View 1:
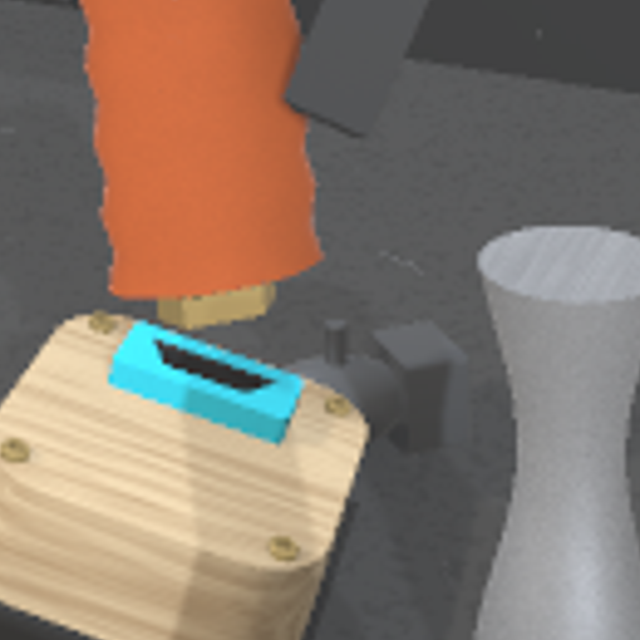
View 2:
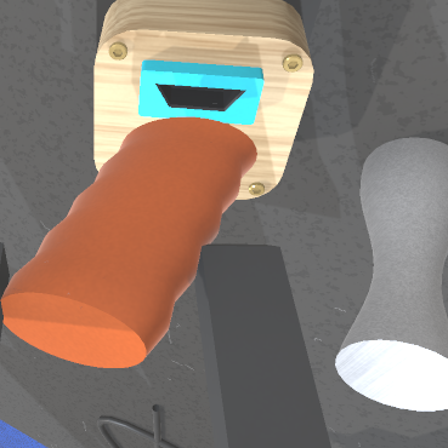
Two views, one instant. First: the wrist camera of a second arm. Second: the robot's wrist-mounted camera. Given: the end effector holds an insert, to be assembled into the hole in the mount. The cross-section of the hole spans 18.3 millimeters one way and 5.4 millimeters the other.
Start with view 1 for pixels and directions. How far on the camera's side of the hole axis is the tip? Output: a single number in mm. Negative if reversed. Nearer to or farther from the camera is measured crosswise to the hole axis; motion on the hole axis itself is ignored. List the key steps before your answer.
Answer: View 1: tip at (221, 316), hole at (210, 369)
View 2: tip at (196, 135), hole at (198, 98)
Let g be the gap along the axis, d the offset away from view 1's camera, and s the offset to the right in view 1
s ≈ -0.5 mm
In view 1 it looks 7.5 mm out along the axis: 0.87 g + 0.49 d = 7.5
In view 2 it looks 7.9 mm out along the axis: 0.61 g - 0.8 d + 0.01 s = 7.9
Solving: g = 9.9 mm, d = -2.3 mm
=> 2.3

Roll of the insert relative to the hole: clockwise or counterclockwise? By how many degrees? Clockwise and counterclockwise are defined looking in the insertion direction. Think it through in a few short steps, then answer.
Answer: Across its tip, its midline runs from (167, 326) to (275, 306)
Matched to the hole, that would run from (168, 317) to (276, 316)
So it's rolled about 27° counterclockwise
=> Counterclockwise, 27°

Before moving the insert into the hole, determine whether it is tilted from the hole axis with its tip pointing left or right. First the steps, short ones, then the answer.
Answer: Tip at (221, 316)
30 mm back along its center line: (201, 114)
If it were straight, that would be at (274, 128)
The difference has a component of 75.1 px left
At about 7.14 px/mm, that's 75.1 / 7.14 = 10.5 mm
Its rear end leans asin(10.5 / 30) = 20° that way, so its tip points right
=> Right

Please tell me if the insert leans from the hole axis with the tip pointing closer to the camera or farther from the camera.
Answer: Closer
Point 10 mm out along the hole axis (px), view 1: (227, 309)
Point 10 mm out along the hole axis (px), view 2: (198, 127)
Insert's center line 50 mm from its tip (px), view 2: (82, 305)
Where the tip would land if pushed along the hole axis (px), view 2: (196, 106)
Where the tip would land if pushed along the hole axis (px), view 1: (204, 376)
